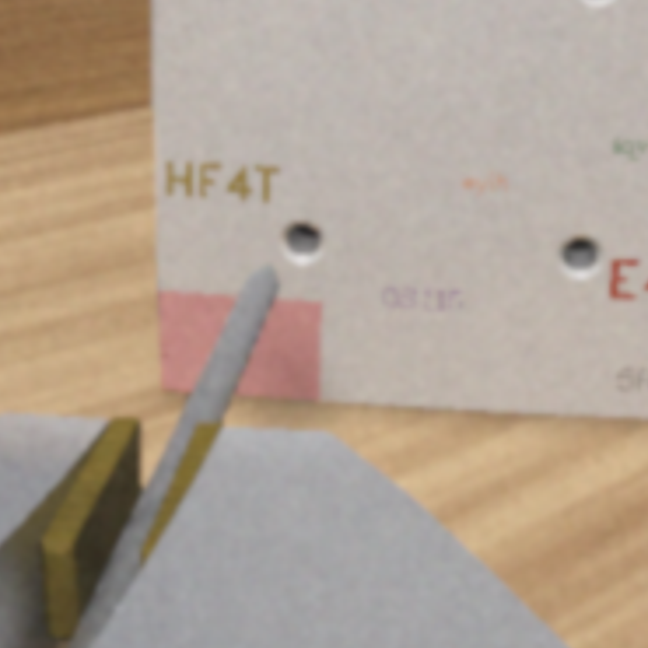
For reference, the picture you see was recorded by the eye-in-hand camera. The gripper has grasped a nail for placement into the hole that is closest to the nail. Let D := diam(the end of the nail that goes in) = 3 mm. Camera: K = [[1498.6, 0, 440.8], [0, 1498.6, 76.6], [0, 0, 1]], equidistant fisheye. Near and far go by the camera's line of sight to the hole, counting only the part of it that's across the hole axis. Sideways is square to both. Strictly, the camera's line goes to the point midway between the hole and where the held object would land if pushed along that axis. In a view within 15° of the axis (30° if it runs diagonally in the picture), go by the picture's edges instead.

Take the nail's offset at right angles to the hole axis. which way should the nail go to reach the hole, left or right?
right
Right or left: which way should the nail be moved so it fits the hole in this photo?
right
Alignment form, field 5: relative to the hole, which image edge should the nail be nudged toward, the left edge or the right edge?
Right edge
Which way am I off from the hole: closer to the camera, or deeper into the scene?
Deeper into the scene.
